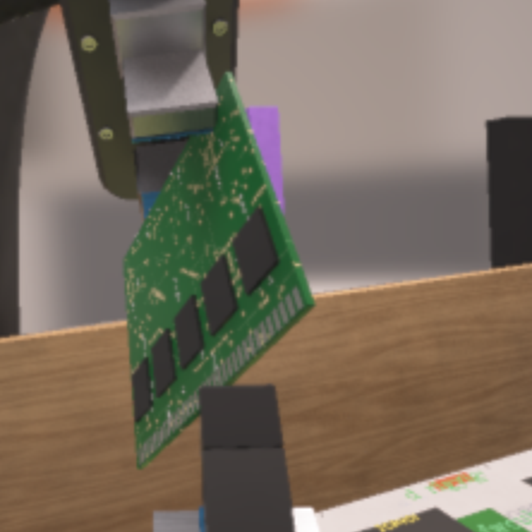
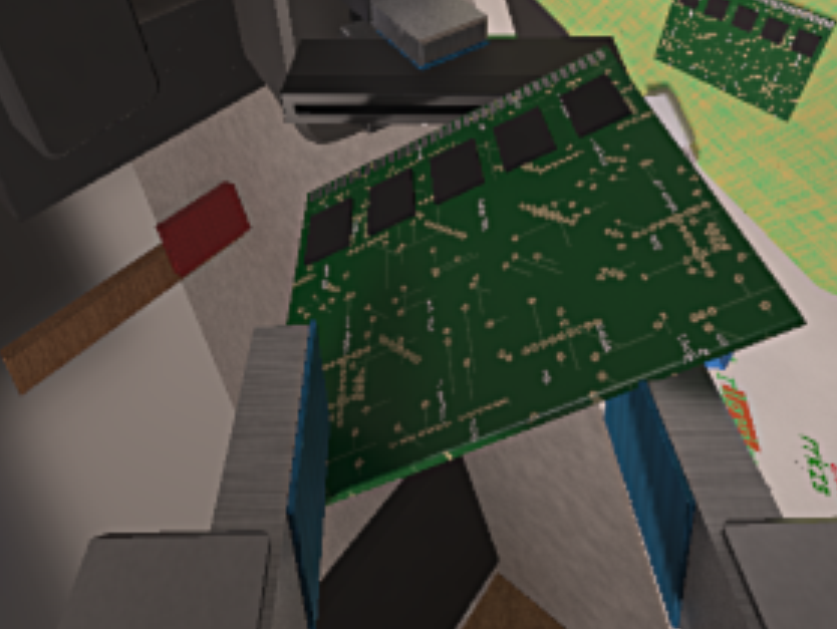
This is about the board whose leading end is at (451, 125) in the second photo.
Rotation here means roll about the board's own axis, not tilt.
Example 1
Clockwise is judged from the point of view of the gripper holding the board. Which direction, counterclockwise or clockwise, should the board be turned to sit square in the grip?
Clockwise
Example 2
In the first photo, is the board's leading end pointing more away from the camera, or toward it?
Toward
